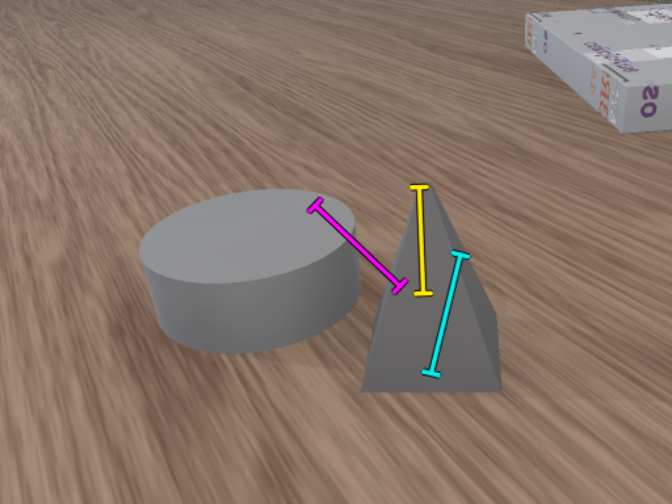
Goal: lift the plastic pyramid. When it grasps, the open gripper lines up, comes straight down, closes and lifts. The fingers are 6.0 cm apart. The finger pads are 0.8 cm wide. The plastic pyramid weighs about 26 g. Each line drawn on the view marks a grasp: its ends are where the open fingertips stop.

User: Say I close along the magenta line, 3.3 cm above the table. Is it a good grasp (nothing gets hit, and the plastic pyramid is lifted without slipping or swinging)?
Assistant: No.
